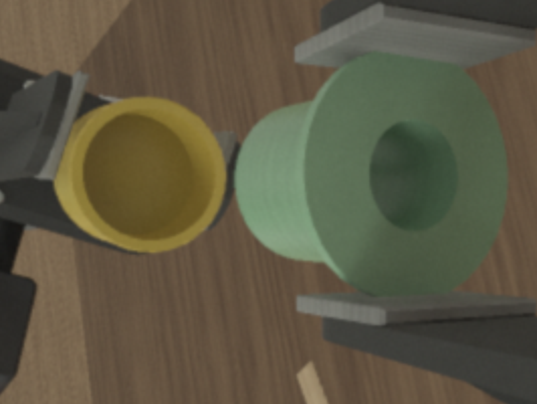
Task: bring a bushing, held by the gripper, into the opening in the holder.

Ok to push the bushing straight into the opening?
Not yet. Swing the bushing's rear end 3° toward the bottom of the picture and 5° toward the viewer, pivoting on its leading end. Shift the bushing 1 mm toward the top of the picture and 14 mm toward the viewer. Then guide it straight in.
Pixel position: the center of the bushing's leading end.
(306, 183)
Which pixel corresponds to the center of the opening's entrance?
(151, 175)
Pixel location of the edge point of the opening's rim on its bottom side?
(151, 240)
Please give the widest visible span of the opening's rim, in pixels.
134 px
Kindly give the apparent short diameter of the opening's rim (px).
130 px
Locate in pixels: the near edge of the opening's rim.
(82, 173)
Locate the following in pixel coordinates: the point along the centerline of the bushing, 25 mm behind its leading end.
(395, 177)
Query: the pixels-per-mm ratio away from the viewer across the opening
5.0
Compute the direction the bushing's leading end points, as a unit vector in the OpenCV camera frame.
[-0.58, -0.05, 0.81]
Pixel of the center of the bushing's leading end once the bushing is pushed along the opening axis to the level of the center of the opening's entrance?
(220, 180)
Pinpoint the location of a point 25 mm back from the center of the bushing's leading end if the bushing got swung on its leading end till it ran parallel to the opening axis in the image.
(381, 185)
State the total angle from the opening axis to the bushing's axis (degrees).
6°
